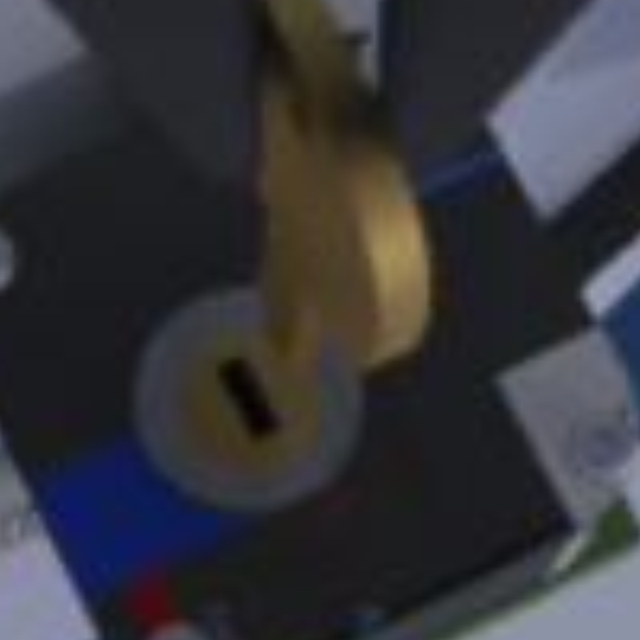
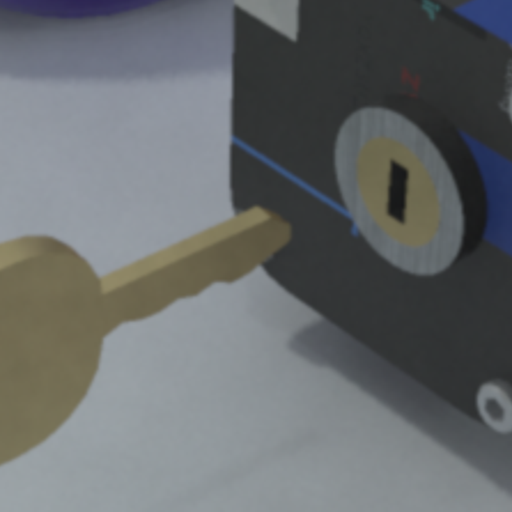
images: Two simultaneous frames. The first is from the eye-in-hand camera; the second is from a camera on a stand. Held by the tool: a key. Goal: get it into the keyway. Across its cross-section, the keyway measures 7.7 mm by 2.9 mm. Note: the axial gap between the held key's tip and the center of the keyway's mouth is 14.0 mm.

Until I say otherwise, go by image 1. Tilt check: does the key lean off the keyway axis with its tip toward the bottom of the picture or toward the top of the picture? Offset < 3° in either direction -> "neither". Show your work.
Tip at [282, 334]
50 mm back along its center line: [325, 85]
If it were straight, that would be at [271, 113]
The difference has a component of 29.4 px toward the top of the picture
At about 15.83 px/mm, that's 29.4 / 15.83 = 1.9 mm
Its back end leans asin(1.9 / 50) = 2° that way, so its tip points toward the bottom of the picture
Answer: neither
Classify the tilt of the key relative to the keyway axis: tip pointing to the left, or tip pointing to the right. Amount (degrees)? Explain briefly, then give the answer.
Tip at [282, 334]
50 mm back along its center line: [325, 85]
If it were straight, that would be at [271, 113]
The difference has a component of 54.1 px to the right
At about 16.7 px/mm, that's 54.1 / 16.7 = 3.2 mm
Its back end leans asin(3.2 / 50) = 4° that way, so its tip points to the left
Answer: left, 4°
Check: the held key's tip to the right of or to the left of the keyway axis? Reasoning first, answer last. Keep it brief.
Tip at [282, 334], keyway at [248, 397]
Gap along the axis ≈ 14.0 mm
Pushed straight in, it lands at [284, 376]
Its miss has a component of 36.1 px to the right
Scale that way ≈ 11.37 px/mm
Offset = 36.1 / 11.37 = 3.2 mm
Answer: right
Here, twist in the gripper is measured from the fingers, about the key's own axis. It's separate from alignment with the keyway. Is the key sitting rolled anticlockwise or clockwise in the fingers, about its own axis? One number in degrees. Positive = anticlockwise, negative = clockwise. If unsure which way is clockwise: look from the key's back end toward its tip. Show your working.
Across its tip, its midline runs from [269, 339] to [295, 329]
Square in the fingers, that would run from [268, 334] to [296, 334]
So it's rolled about 24° anticlockwise
Answer: 24
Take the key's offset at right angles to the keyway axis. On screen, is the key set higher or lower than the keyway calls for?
higher
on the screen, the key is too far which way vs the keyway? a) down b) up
b
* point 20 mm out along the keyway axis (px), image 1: [241, 337]
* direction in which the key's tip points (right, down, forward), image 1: [-0.07, 0.22, 0.97]
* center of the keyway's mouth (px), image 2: [397, 192]
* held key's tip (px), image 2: [283, 227]
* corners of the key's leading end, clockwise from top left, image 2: [277, 214], [291, 225], [289, 240], [276, 229]
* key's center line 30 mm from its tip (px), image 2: [59, 330]
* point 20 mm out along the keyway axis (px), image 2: [266, 263]
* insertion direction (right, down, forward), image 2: [0.71, -0.45, 0.54]
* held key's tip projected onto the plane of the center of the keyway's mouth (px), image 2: [374, 179]
